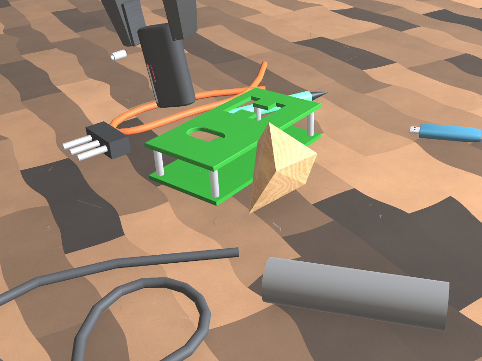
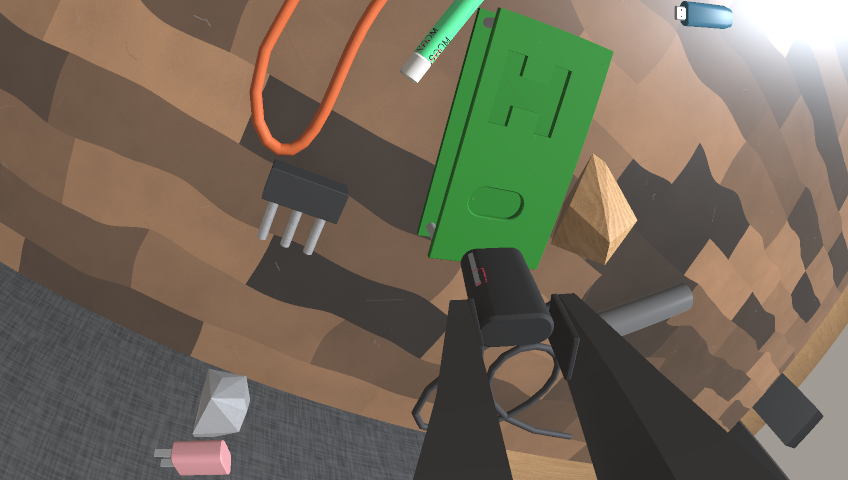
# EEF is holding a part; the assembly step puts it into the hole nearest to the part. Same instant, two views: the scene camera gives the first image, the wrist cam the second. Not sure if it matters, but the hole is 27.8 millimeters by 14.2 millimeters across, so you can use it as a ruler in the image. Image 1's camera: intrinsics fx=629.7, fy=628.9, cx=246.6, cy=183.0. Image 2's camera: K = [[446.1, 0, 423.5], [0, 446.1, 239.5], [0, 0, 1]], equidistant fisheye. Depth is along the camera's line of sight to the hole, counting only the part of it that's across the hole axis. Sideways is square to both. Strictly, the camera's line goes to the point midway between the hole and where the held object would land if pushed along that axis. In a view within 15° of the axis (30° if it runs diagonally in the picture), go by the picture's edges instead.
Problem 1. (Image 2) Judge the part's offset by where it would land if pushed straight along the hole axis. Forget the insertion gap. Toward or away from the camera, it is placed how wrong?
Too far away from the camera
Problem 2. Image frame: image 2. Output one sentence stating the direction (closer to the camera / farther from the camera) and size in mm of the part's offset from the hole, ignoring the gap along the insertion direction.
The part is 4.4 mm farther from the camera.
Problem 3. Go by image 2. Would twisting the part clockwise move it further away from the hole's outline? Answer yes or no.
No
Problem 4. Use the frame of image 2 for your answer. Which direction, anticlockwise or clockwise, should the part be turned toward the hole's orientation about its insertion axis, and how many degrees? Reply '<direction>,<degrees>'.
clockwise,16
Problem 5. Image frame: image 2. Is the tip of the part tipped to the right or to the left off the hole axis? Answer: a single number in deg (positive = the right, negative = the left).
7
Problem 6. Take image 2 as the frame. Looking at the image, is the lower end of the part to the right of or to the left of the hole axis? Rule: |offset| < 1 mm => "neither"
left
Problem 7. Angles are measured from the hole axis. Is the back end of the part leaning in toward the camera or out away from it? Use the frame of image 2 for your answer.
toward
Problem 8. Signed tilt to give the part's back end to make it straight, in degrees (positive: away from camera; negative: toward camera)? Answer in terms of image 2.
+9°
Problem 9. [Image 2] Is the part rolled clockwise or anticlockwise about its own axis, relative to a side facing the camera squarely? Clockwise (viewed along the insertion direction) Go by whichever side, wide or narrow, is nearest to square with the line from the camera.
clockwise
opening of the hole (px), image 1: (205, 134)
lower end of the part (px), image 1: (176, 104)
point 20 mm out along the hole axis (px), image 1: (203, 105)
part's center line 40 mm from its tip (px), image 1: (160, 40)
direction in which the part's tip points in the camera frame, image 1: [0.20, 0.90, 0.38]
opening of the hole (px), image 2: (496, 204)
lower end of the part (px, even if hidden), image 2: (491, 260)
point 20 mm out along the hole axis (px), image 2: (513, 223)
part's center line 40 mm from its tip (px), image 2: (510, 316)
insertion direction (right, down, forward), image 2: [-0.22, -0.46, 0.86]
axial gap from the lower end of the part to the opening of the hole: 25.2 mm
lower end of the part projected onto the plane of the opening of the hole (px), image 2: (473, 233)
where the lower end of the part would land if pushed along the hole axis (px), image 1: (180, 140)
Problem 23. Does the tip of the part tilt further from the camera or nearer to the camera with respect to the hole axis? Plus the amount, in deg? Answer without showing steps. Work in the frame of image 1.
nearer, 8 degrees
